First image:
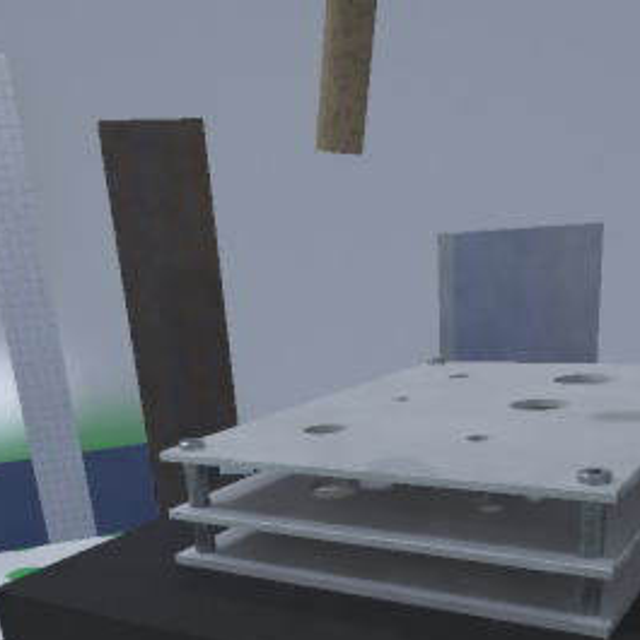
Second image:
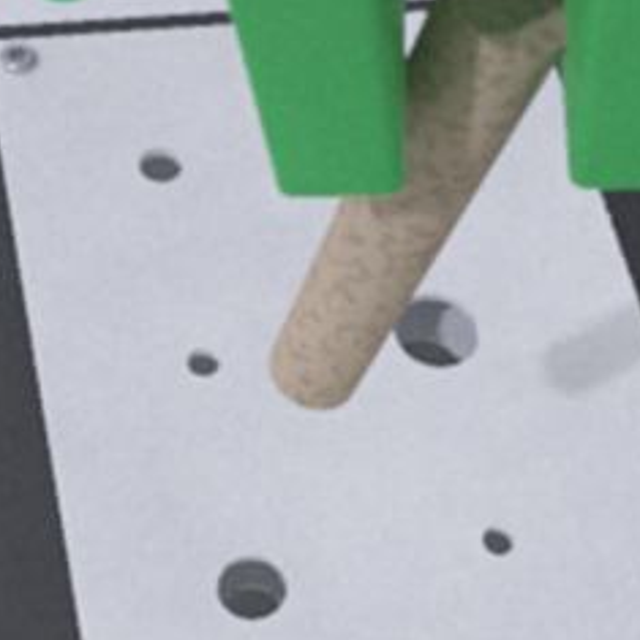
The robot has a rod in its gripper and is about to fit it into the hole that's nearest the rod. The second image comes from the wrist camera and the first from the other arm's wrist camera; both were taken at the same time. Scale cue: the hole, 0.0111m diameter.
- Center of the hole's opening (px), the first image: (325, 429)
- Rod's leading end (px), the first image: (339, 152)
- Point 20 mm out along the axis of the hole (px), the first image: (319, 346)
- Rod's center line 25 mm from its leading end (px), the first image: (350, 16)
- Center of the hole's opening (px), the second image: (252, 587)
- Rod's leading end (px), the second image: (313, 370)
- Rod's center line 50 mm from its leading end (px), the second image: (481, 55)
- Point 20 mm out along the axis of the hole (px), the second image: (253, 540)
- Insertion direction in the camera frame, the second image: [-0.18, 0.37, 0.91]
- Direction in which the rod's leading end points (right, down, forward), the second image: [-0.38, 0.37, 0.85]
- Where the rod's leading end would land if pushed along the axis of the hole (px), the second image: (292, 560)
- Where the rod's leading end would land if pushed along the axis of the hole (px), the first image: (355, 427)

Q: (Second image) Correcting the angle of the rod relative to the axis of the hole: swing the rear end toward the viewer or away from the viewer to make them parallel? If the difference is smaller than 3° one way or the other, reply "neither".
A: neither

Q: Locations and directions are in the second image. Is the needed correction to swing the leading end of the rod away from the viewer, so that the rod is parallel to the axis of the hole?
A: Yes

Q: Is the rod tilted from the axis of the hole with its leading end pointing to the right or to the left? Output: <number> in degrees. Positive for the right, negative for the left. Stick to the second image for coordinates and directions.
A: -12

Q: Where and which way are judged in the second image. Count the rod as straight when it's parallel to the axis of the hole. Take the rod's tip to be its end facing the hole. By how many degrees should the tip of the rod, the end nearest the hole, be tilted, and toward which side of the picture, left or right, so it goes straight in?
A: 12° to the right

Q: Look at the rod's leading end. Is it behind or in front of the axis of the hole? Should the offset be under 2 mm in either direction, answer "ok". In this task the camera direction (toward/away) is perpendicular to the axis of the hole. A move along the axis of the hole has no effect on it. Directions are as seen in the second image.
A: Behind

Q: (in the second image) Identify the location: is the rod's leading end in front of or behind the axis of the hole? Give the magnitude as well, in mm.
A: Behind, 4.9 mm

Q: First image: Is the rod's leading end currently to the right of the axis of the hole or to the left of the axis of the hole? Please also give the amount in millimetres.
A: Right, 7.6 mm

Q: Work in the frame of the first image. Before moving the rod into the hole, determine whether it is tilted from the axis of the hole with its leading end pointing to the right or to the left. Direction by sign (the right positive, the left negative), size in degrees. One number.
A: -9

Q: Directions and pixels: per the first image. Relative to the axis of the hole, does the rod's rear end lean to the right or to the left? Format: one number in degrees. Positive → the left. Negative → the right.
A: -9
